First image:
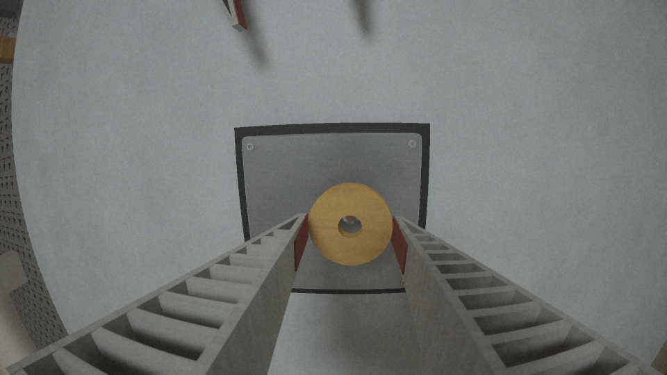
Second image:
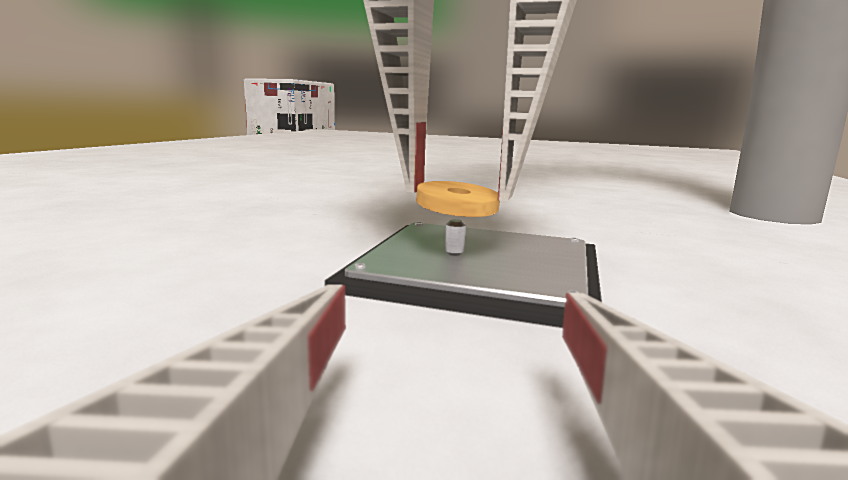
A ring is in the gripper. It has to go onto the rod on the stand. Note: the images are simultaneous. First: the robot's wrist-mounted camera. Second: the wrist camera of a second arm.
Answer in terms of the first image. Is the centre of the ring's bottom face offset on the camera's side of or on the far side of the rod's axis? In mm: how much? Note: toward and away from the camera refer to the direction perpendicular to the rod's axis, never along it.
far side, 0.6 mm

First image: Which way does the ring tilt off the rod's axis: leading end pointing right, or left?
right

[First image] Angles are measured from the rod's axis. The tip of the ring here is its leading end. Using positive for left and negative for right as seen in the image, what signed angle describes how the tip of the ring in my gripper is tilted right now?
-5°

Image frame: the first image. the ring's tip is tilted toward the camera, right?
no
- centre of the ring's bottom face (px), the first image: [351, 222]
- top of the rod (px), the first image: [351, 216]
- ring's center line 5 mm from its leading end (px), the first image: [350, 226]
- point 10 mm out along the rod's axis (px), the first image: [351, 223]
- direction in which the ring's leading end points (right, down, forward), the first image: [0.14, -0.18, 0.97]
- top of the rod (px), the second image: [456, 220]
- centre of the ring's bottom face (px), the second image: [457, 204]
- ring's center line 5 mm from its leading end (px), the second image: [458, 193]
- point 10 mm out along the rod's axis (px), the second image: [457, 198]
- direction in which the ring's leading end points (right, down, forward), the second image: [-0.10, 0.94, 0.33]
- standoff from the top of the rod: 7.1 mm
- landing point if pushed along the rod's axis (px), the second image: [456, 220]
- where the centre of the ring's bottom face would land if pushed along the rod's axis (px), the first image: [351, 217]
